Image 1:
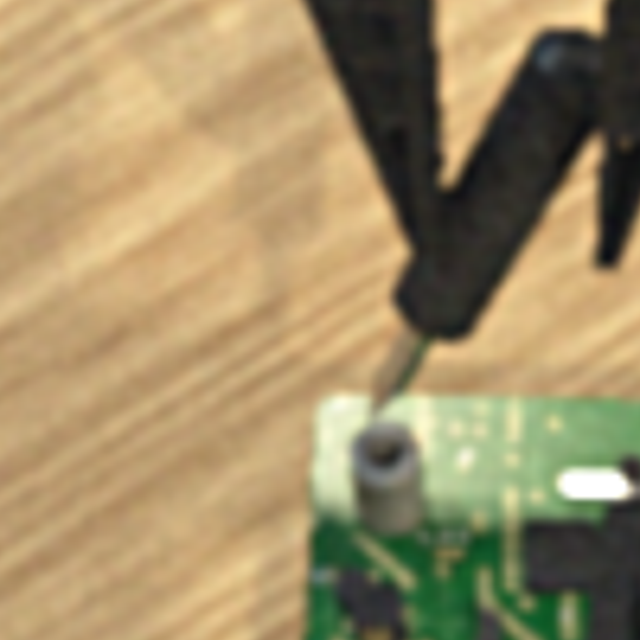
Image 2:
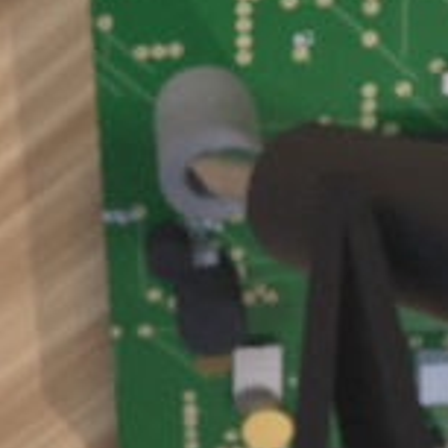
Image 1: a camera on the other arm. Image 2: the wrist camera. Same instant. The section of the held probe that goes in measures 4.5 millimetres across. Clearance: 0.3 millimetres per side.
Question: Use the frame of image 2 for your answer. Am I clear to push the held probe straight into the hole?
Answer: Not yet. Swing the held probe's rear end 27° left and 15° away from the camera, pivoting on its tip. Shift the held probe 1.7 mm right and 3.2 mm away from the camera. Then guide it straight in.
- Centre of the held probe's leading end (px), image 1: [368, 418]
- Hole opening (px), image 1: [384, 451]
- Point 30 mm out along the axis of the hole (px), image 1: [372, 322]
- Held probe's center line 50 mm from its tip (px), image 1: [544, 119]
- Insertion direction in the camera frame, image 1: [0.05, 0.45, 0.89]
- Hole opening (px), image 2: [213, 177]
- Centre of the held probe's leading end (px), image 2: [192, 162]
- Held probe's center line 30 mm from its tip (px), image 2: [385, 215]
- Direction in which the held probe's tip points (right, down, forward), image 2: [-0.42, -0.16, 0.89]
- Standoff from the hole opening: 2.7 mm
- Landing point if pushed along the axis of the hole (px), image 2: [190, 148]
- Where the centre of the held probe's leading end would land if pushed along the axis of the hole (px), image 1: [370, 429]
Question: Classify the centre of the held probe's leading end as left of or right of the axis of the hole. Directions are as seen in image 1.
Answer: Left
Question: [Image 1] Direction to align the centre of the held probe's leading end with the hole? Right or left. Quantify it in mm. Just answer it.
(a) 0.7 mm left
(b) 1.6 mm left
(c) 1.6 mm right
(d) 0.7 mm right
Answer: c
